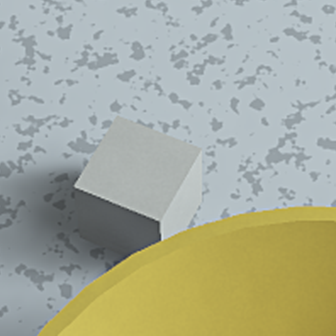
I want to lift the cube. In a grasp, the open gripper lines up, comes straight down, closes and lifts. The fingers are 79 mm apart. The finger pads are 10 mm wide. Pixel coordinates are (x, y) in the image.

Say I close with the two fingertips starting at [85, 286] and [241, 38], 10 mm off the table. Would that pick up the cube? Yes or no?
Yes
